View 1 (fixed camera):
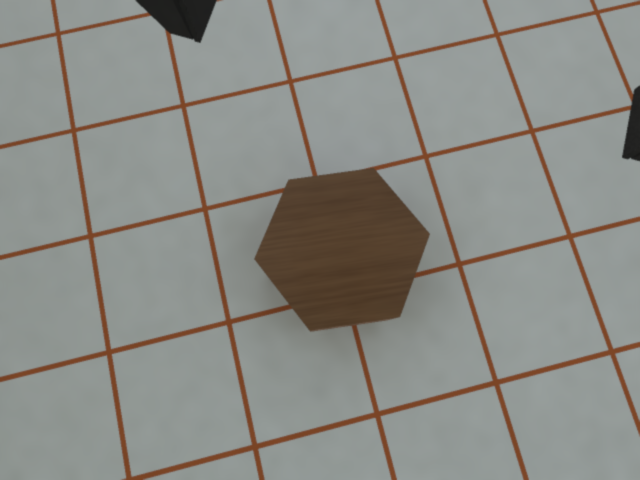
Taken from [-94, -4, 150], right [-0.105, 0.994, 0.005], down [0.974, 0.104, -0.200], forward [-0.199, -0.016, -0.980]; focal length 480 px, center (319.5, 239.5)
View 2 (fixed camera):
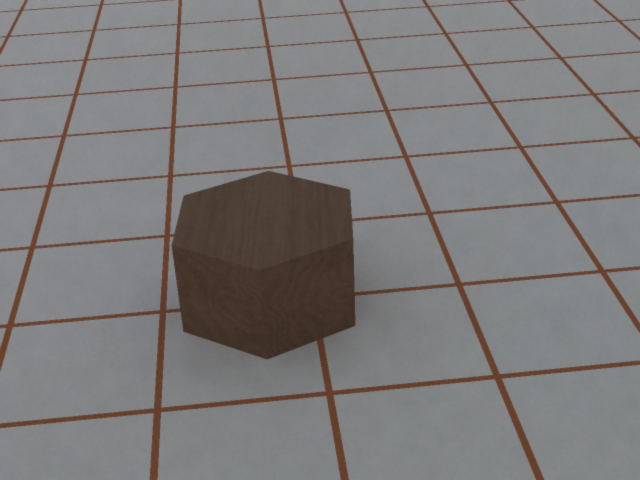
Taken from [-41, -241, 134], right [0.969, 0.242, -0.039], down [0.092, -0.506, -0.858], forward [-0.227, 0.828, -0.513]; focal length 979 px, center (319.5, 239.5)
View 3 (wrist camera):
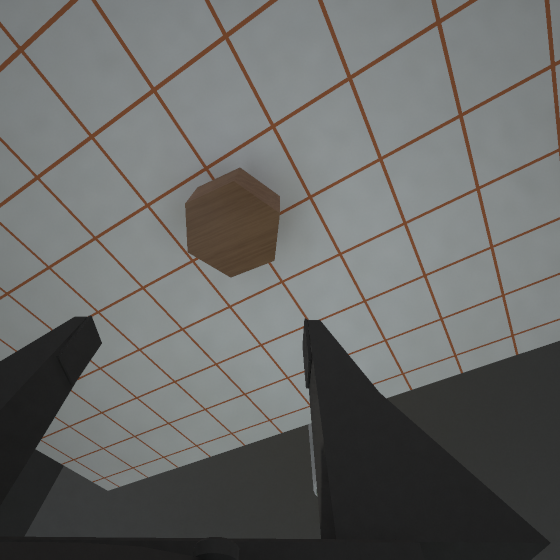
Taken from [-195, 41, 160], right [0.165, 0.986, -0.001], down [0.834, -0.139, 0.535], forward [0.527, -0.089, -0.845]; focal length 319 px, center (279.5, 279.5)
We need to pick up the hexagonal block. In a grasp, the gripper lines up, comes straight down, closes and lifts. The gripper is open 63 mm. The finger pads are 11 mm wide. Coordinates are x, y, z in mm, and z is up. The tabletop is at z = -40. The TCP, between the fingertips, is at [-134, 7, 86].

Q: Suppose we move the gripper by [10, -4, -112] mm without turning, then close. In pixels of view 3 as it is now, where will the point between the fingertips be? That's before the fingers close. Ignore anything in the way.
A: [236, 222]

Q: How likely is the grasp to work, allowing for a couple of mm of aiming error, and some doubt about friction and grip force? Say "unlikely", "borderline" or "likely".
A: likely

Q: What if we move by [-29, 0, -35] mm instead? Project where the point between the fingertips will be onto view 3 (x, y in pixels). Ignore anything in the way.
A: [197, 204]

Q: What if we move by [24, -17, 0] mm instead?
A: [175, 388]

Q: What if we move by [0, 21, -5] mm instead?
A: [270, 311]

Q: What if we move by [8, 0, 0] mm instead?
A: [208, 349]
